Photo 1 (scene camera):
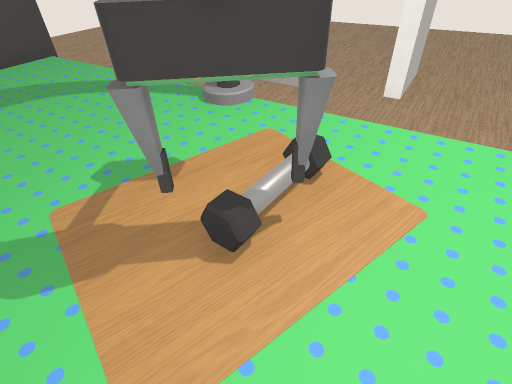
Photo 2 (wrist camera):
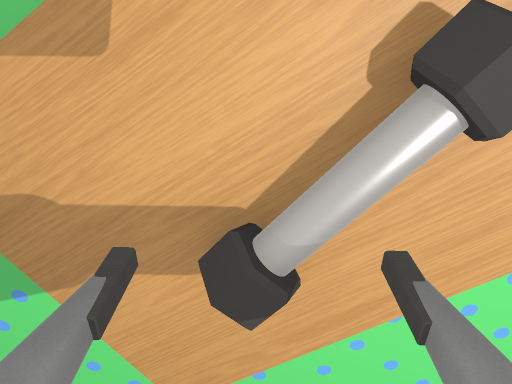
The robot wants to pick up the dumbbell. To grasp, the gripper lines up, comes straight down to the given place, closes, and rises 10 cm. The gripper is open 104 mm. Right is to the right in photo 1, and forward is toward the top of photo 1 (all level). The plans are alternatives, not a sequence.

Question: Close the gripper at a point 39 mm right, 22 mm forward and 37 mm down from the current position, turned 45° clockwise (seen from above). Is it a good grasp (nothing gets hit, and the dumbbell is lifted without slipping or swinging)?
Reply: Yes.

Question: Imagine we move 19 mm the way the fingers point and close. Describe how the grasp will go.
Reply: It slips out of the fingers as they lift.

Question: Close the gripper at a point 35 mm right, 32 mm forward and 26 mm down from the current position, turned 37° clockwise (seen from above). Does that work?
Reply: Yes
